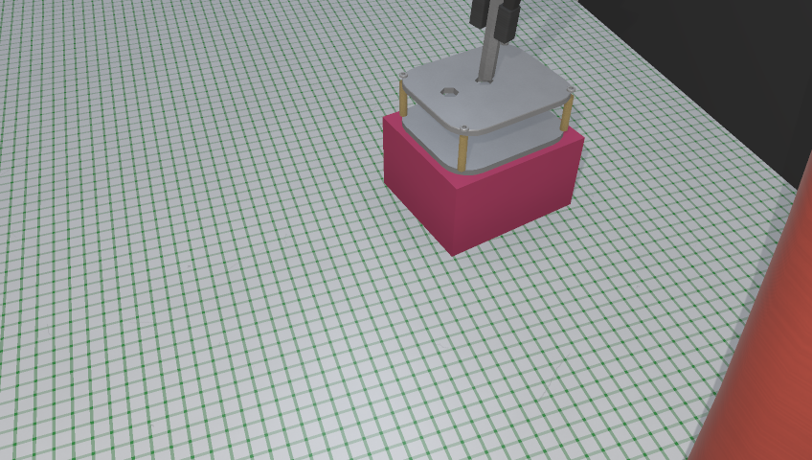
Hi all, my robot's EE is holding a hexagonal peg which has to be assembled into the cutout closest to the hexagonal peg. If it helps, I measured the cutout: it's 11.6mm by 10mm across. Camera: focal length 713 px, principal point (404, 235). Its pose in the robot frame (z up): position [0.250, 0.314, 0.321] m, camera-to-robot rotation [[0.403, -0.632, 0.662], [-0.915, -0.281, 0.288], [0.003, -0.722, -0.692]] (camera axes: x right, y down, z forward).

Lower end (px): (486, 75)
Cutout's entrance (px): (484, 80)
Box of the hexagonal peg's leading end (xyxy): [478, 71, 493, 80]
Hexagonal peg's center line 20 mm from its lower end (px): (491, 47)
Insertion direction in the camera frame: [0.00, 0.72, 0.69]
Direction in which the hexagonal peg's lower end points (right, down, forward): [-0.06, 0.65, 0.76]
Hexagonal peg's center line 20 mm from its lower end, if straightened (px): (489, 45)
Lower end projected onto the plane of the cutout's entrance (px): (485, 81)
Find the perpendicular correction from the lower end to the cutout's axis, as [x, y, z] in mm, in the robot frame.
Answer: [1.0, 1.3, 0.0]
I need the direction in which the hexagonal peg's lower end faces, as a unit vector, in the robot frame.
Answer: [0.07, 0.09, -0.99]
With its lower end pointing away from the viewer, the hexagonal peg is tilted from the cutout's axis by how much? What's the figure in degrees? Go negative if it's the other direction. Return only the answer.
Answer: 5
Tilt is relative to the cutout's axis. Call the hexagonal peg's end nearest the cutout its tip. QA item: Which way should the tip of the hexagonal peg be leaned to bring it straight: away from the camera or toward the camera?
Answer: The tip should be leaned 5° toward the camera.
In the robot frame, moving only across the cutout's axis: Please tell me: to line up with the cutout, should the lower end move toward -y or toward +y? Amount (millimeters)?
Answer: +y, 1.3 mm
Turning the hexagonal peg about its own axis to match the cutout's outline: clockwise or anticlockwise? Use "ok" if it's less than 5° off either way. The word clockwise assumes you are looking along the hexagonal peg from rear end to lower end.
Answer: ok
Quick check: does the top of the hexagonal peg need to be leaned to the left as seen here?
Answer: Yes.
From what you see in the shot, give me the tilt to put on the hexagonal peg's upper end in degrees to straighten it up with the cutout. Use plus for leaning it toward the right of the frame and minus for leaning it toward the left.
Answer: -4°
